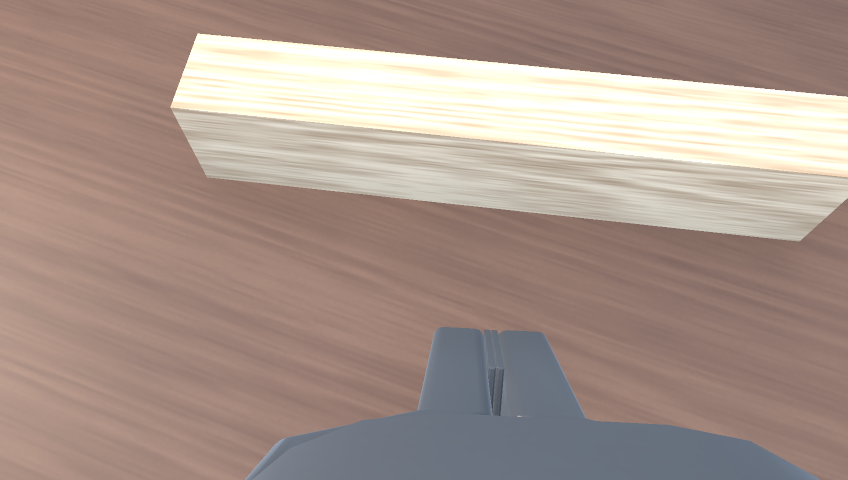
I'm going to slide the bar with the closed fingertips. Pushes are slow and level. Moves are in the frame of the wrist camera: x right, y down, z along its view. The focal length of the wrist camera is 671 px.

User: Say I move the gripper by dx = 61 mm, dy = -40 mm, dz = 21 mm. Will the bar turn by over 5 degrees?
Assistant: Yes.
